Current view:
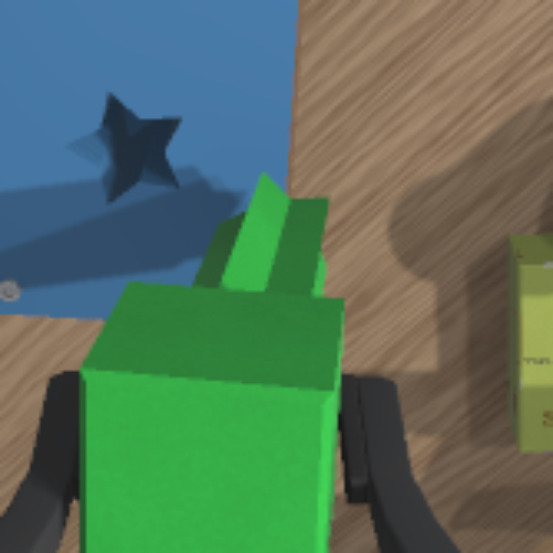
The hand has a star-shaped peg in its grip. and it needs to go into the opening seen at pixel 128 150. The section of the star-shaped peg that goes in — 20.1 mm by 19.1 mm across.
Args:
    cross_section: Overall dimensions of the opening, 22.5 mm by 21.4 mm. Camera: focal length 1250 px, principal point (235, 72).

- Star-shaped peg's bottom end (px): (279, 228)
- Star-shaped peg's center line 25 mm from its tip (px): (263, 282)
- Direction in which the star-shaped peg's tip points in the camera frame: [0.13, -0.22, 0.97]
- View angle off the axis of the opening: 25°
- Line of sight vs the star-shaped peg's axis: 20°
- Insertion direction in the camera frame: [0.05, -0.35, 0.94]
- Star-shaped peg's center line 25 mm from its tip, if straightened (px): (276, 303)
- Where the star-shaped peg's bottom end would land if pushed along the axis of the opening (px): (280, 199)

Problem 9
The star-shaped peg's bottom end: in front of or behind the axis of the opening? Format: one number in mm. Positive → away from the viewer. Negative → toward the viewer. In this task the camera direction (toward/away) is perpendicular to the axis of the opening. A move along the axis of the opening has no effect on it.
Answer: +4.8

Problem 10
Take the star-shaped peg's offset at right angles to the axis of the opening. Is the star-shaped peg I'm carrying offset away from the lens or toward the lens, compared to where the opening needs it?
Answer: It's offset away from the lens.

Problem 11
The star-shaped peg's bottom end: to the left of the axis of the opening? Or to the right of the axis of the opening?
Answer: Right

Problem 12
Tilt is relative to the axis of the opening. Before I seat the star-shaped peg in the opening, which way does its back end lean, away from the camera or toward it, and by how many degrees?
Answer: Toward the camera, by 7 degrees.

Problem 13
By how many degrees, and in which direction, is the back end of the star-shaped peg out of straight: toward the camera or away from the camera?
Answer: 7°, toward the camera

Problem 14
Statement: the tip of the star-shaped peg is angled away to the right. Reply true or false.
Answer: true

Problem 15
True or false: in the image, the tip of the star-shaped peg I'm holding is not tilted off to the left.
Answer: True
